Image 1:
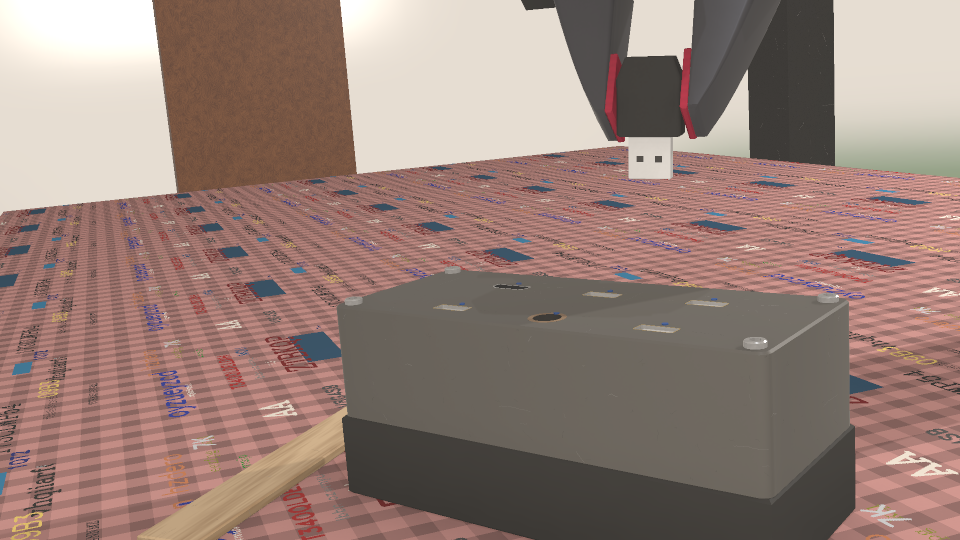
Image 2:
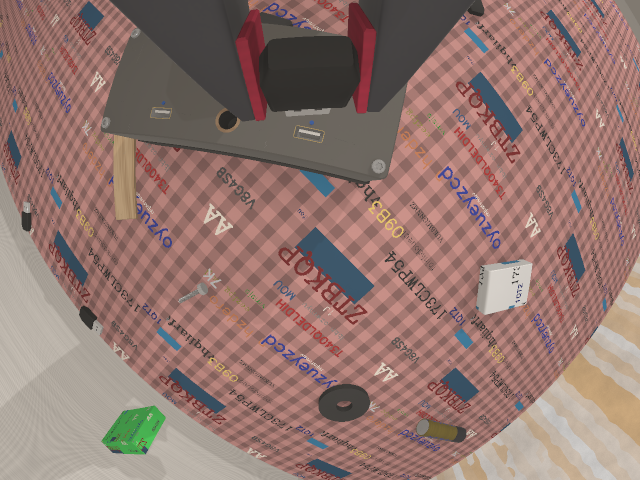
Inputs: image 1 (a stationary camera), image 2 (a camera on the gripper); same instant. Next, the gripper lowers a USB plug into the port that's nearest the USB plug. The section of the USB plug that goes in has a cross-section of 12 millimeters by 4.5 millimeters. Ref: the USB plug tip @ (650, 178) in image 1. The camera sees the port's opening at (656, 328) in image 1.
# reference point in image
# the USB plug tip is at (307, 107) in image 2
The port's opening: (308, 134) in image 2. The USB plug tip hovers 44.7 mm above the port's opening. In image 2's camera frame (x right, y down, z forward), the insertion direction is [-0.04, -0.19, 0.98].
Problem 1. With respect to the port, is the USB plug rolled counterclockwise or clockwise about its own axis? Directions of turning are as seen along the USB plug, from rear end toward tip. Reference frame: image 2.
Counterclockwise

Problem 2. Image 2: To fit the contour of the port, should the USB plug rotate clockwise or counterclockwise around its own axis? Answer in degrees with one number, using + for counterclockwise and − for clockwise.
-17

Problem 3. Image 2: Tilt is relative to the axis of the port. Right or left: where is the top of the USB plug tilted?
right

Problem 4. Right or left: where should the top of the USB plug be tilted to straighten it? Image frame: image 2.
left

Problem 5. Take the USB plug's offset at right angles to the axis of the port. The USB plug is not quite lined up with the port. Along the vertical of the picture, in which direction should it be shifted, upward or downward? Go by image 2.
Upward

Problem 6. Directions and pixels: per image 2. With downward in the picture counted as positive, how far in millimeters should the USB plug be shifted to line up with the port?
-1.3 mm

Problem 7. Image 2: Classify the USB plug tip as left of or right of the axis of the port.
Right

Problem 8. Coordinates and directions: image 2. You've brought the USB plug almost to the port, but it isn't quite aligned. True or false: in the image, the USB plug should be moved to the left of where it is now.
True

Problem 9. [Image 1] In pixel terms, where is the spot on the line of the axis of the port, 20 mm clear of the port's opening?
(653, 262)

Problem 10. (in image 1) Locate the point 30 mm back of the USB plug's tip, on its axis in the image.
(650, 70)

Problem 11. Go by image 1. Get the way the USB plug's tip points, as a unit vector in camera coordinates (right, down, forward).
[0.04, 0.98, 0.22]

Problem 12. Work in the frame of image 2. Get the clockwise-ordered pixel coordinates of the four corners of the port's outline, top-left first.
(296, 125), (324, 131), (321, 142), (293, 136)

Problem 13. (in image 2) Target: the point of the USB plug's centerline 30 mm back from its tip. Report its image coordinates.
(309, 61)

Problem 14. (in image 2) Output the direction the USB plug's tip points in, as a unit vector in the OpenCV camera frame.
[-0.09, -0.20, 0.98]

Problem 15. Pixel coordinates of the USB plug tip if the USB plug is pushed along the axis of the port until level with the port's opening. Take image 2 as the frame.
(310, 136)

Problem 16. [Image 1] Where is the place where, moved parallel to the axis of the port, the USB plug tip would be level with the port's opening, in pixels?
(657, 330)

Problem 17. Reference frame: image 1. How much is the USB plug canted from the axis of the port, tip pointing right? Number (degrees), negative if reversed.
-2
